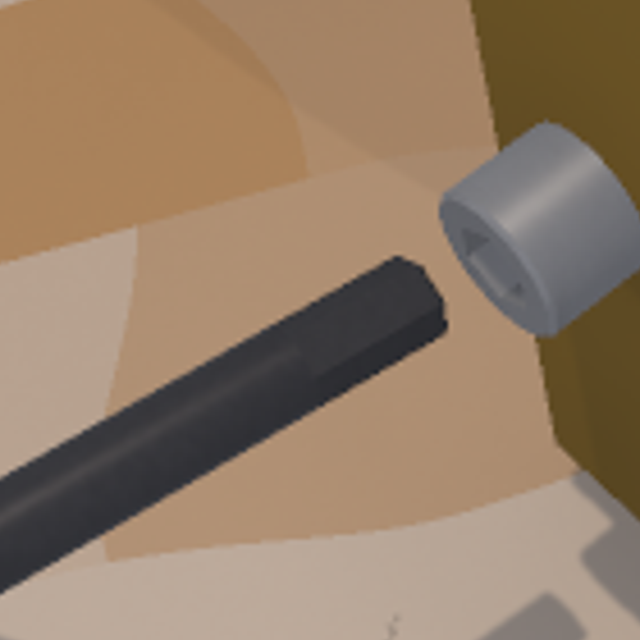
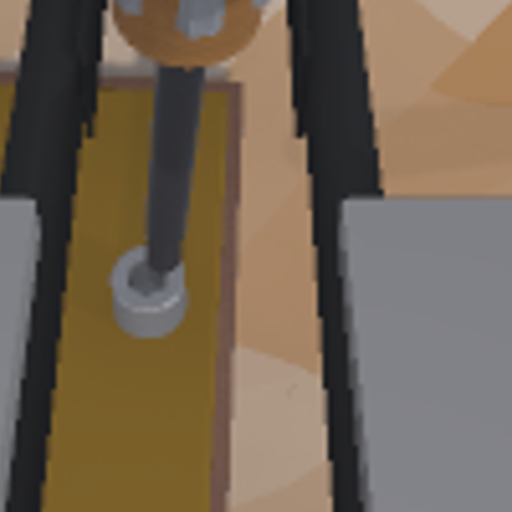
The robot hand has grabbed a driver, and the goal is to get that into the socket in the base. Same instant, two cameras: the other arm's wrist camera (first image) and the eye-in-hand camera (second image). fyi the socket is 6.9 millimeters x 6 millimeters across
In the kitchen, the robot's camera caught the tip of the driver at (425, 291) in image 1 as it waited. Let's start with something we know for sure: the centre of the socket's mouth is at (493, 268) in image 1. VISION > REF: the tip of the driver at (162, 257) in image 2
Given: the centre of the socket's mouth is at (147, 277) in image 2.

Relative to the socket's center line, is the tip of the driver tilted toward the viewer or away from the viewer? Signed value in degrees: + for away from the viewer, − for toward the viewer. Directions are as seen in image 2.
6
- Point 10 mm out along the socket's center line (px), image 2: (145, 241)
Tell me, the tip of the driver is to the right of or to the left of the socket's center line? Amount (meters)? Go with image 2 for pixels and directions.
Right, 0.0025 m
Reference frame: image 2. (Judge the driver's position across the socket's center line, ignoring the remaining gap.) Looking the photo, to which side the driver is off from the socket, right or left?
Right
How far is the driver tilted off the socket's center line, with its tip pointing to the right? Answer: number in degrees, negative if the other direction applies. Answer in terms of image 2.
-4
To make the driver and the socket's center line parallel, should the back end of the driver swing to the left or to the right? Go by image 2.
Left
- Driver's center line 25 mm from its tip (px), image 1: (84, 487)
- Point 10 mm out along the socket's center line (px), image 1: (373, 358)
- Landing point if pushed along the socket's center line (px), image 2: (163, 271)
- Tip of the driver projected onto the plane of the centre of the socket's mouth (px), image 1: (472, 256)
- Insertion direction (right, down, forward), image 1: [0.69, -0.57, 0.44]
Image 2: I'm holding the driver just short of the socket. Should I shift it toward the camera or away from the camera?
I should shift it toward the camera.
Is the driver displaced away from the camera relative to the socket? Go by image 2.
Yes
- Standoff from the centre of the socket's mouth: 0.0040 m
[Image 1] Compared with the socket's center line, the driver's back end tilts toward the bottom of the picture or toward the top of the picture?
Up
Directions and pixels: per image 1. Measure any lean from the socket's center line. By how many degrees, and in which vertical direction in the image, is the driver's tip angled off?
7° down
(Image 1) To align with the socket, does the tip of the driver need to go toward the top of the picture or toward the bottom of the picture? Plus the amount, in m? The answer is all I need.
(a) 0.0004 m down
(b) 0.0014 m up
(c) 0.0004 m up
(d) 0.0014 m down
d
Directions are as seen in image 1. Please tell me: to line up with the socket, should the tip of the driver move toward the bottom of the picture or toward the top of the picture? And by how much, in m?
Down, 0.0014 m
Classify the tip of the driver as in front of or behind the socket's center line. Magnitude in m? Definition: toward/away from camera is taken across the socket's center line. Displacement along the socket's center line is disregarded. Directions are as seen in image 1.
Behind, 0.0022 m
